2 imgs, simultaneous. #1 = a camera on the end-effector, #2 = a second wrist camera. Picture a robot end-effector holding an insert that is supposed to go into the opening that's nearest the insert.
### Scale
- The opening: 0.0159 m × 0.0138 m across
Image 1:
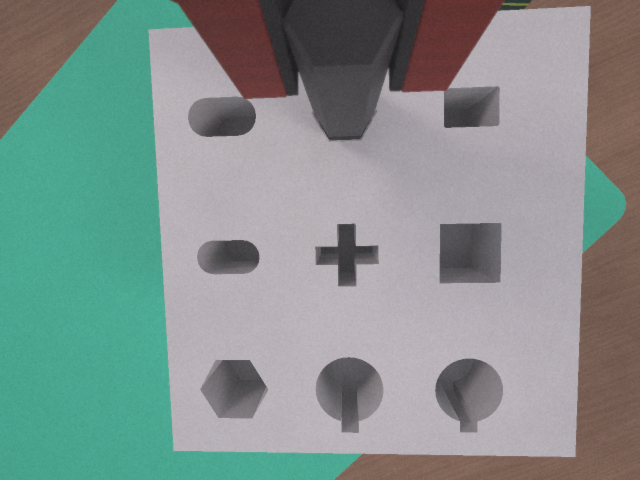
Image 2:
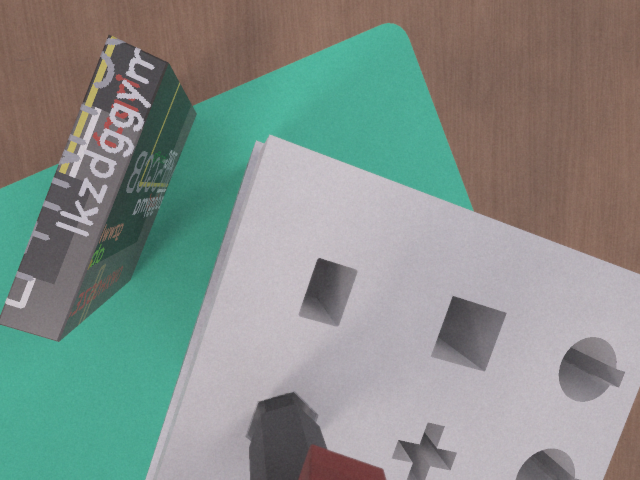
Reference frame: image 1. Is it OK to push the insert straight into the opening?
Yes. It's lined up and straight, so guide it straight in.
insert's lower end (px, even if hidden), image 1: (344, 108)
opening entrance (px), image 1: (344, 112)
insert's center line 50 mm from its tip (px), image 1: (342, 16)
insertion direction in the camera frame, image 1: [0.06, -0.09, 0.99]
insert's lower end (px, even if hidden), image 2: (284, 435)
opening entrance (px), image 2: (282, 425)
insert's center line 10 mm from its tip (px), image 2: (290, 466)
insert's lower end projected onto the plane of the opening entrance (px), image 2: (282, 425)
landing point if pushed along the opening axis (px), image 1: (344, 112)
